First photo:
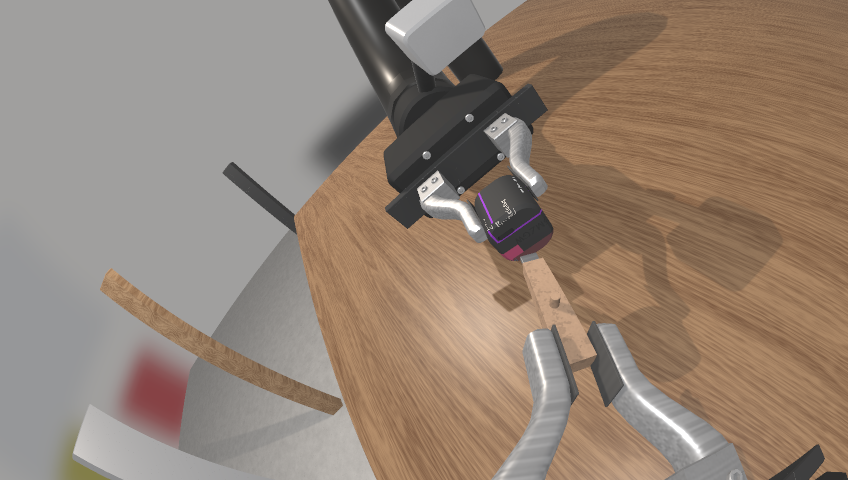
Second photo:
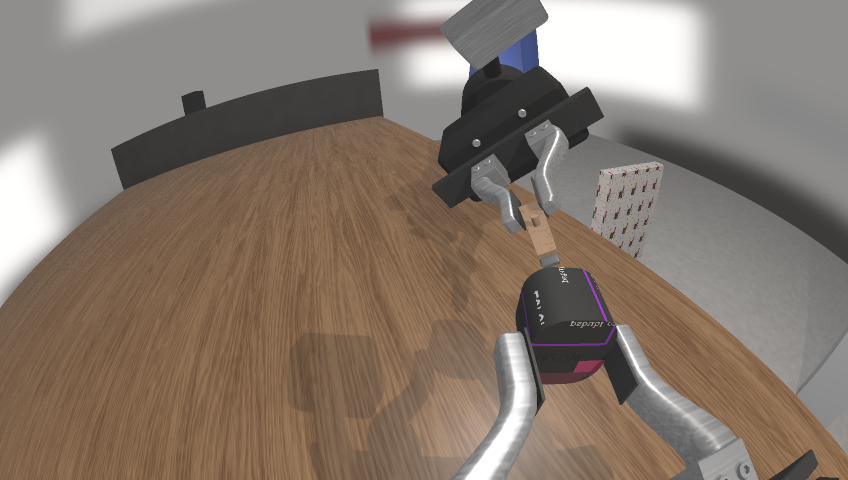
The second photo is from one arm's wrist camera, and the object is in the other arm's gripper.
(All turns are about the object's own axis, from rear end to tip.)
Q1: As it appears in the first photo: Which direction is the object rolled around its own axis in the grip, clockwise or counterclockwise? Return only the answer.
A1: Counterclockwise
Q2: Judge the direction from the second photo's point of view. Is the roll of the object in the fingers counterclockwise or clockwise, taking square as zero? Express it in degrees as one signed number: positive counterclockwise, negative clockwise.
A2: -11.9
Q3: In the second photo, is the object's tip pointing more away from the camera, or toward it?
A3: Toward
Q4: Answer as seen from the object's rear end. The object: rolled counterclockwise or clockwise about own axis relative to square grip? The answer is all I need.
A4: Counterclockwise
